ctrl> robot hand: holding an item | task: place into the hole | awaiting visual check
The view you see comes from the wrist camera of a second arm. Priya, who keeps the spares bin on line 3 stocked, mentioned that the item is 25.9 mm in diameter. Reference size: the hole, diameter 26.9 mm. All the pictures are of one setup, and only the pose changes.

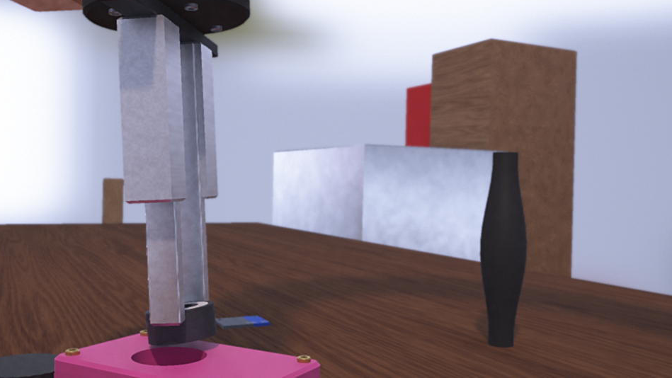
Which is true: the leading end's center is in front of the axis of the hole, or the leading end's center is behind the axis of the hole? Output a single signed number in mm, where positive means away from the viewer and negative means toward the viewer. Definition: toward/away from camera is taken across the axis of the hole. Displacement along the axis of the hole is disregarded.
12.7

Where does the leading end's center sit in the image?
(183, 337)

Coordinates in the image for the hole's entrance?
(169, 355)

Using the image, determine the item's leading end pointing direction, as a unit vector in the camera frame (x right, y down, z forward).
[0.12, 0.99, -0.02]

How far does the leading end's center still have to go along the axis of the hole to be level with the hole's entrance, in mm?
3.7 mm

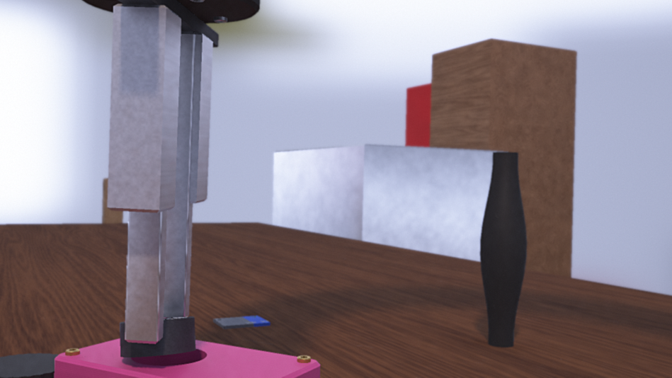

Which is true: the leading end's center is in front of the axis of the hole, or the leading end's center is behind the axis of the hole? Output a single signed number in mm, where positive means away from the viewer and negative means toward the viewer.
-5.5

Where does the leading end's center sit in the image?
(158, 353)

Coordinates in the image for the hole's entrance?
(169, 355)

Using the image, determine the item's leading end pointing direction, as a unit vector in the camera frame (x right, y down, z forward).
[0.07, 0.99, -0.15]

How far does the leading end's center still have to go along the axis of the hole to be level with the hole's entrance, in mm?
2.5 mm

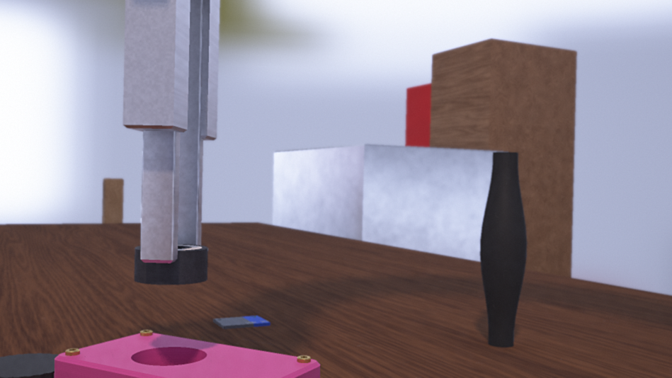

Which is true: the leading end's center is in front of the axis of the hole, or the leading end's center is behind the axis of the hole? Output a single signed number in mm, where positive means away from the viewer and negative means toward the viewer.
0.0

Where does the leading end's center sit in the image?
(171, 279)

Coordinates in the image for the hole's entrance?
(169, 355)

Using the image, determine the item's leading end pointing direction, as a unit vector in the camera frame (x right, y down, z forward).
[-0.02, 1.00, 0.01]

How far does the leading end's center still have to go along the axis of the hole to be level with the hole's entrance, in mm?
27.8 mm

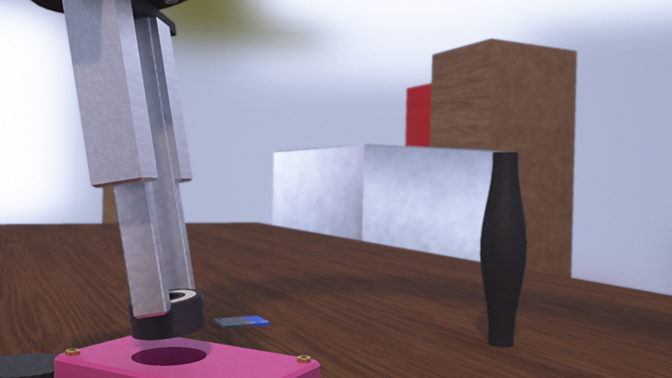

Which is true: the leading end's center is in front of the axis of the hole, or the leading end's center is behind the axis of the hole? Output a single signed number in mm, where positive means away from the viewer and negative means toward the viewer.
-3.6

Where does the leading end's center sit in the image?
(168, 329)

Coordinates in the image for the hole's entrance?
(169, 355)

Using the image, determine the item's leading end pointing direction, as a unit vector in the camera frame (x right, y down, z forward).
[0.09, 0.99, 0.07]

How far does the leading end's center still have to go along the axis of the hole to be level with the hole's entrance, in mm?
10.4 mm
